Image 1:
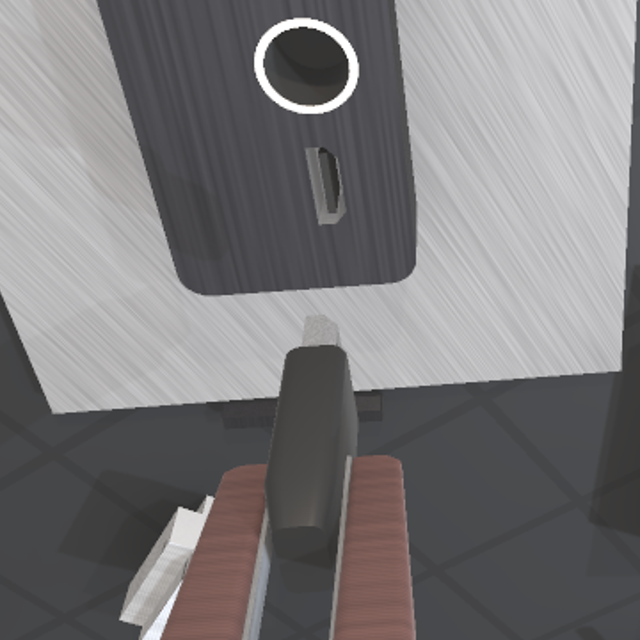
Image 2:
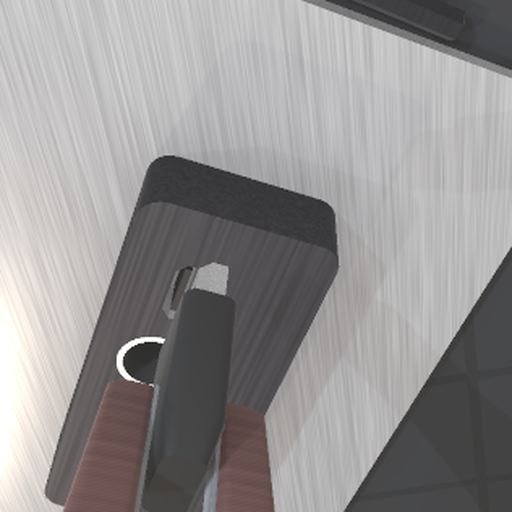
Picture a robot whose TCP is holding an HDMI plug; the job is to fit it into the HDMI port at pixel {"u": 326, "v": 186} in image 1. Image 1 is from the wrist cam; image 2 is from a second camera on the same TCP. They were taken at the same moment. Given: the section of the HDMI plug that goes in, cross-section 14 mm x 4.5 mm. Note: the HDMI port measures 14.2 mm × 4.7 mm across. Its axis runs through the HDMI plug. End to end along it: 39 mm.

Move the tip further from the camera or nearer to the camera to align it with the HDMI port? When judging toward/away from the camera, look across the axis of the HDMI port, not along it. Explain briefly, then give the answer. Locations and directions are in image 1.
Image 1: tip at (327, 349), HDMI port at (326, 186)
Image 2: tip at (203, 292), HDMI port at (180, 293)
Let g be the gap along the axis, d the offset away from image 1's camera, and s the offset to the right in image 1
s ≈ 3.8 mm
In image 1 it looks 24.8 mm out along the axis: 0.52 g + 0.86 d - 0.02 s = 24.8
In image 2 it looks -0.6 mm out along the axis: 0.66 g - 0.69 d - 0.31 s = -0.6
Solving: g = 19.1 mm, d = 17.4 mm
Answer: Nearer

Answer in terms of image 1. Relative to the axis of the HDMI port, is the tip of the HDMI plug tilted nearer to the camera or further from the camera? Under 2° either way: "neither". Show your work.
Tip at (327, 349)
30 mm back along its center line: (310, 500)
If it were straight, that would be at (307, 501)
The difference has a component of 1.7 px nearer to the camera
At about 5.26 px/mm, that's 1.7 / 5.26 = 0.3 mm
Its tail end leans asin(0.3 / 30) = 1° that way, so its tip points further from the camera
Answer: neither

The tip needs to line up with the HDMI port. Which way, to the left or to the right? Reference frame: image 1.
Left
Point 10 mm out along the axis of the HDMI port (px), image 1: (321, 220)
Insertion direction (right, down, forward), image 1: [-0.07, -0.57, 0.82]
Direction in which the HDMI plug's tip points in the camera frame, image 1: [-0.09, -0.56, 0.82]
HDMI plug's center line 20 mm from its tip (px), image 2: (190, 379)
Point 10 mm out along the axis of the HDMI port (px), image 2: (175, 327)
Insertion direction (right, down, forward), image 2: [-0.07, -0.57, 0.82]
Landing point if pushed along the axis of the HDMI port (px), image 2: (211, 225)
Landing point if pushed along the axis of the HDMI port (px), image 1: (337, 276)
